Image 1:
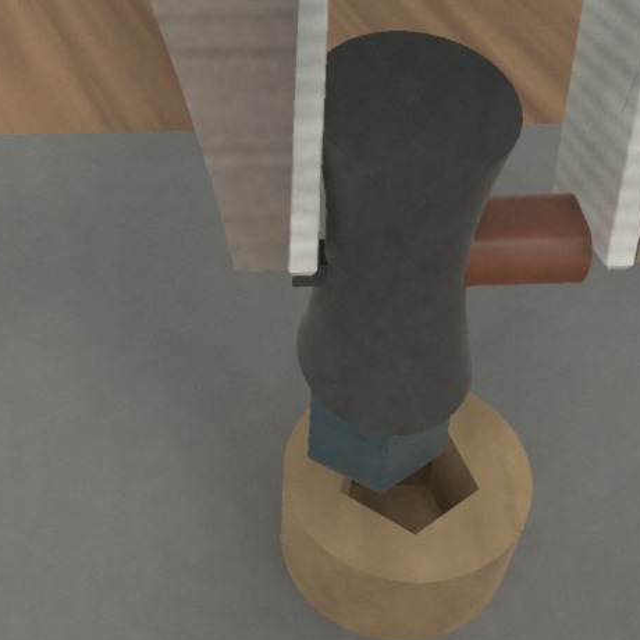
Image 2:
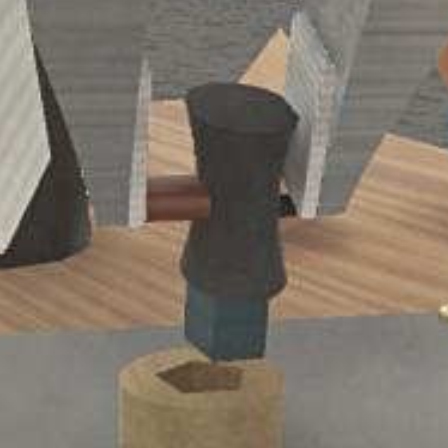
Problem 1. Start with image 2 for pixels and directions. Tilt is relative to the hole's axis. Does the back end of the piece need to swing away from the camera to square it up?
Yes
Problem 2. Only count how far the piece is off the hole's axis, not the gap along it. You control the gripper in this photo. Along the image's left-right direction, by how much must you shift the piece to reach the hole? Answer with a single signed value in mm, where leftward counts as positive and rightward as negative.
+3.6 mm
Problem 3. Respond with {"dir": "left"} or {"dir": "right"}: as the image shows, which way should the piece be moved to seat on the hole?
{"dir": "left"}
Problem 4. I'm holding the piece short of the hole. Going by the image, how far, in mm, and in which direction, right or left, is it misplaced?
3.6 mm, right
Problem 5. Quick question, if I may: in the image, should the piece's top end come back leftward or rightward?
It should come back 1.6° leftward.
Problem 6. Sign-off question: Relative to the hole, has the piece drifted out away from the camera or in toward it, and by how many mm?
Out away from the camera, 0.7 mm
